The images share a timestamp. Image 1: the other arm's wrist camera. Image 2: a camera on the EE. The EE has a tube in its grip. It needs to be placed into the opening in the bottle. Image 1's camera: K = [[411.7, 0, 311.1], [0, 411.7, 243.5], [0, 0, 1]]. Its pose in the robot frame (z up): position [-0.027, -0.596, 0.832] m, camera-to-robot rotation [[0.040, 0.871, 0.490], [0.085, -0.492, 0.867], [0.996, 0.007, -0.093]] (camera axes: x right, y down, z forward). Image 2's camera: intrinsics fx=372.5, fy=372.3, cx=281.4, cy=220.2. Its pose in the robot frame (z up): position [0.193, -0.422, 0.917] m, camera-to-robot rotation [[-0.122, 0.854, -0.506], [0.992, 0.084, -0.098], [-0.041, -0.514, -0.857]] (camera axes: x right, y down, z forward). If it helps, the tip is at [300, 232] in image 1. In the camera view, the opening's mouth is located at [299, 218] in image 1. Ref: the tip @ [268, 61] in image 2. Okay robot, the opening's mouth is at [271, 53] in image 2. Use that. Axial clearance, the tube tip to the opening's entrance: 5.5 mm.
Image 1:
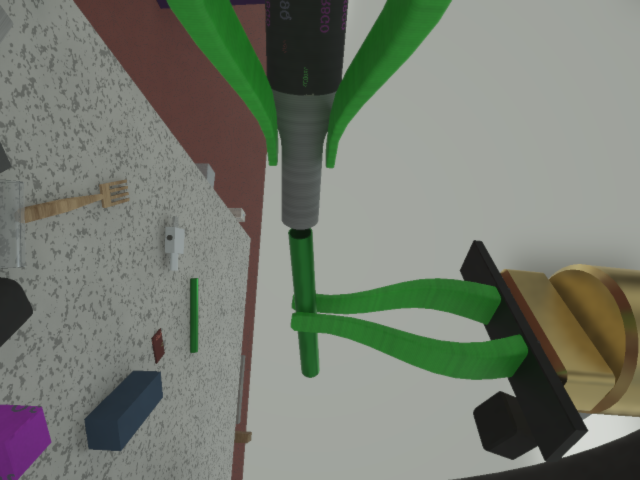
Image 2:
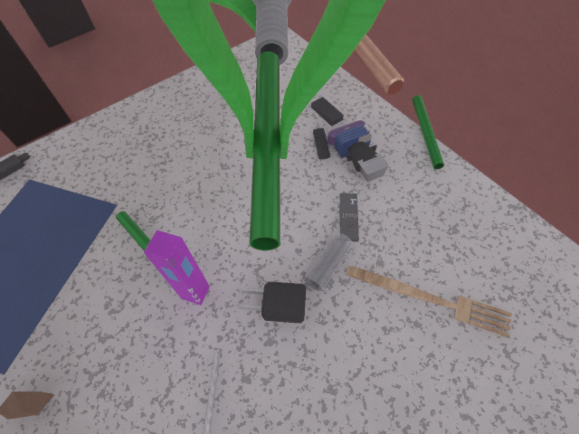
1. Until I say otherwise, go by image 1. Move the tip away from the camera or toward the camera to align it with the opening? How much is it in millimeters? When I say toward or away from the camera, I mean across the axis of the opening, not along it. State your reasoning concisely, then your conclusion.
Image 1: tip at [300, 232], opening at [299, 218]
Image 2: tip at [268, 61], opening at [271, 53]
Let g be the gap along the axis, d the offset away from image 1's camera, and s the offset to the right in image 1
s ≈ 0.4 mm
In image 1 it looks 5.4 mm out along the axis: 0.83 g - 0.55 d = 5.4
In image 2 it looks -1.5 mm across the axis (right is positive): 1.0 d + 0.01 s = -1.5
Solving: g = 5.5 mm, d = -1.5 mm
Answer: away, 1.5 mm

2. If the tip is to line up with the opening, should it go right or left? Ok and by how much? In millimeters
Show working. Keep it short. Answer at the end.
Tip at [300, 232], opening at [299, 218]
Gap along the axis ≈ 5.5 mm
Pushed straight in, it lands at [300, 220]
Its miss has a component of 0.9 px right
Scale that way ≈ 2.51 px/mm
Offset = 0.9 / 2.51 = 0.4 mm
Answer: left, 0.4 mm

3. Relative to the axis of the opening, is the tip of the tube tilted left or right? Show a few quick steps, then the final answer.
Tip at [300, 232]
50 mm back along its center line: [306, 317]
If it were straight, that would be at [297, 317]
The difference has a component of 9.1 px right
At about 2.09 px/mm, that's 9.1 / 2.09 = 4.4 mm
Its back end leans asin(4.4 / 50) = 5° that way, so its tip points left
Answer: left
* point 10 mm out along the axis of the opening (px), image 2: [271, 69]
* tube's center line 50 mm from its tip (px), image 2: [266, 147]
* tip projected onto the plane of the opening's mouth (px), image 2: [268, 52]

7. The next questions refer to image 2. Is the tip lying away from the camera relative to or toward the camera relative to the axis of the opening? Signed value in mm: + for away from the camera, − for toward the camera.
-0.4

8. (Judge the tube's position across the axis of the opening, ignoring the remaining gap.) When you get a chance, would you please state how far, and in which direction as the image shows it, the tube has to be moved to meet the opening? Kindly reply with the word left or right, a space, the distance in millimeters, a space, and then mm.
right 1.5 mm
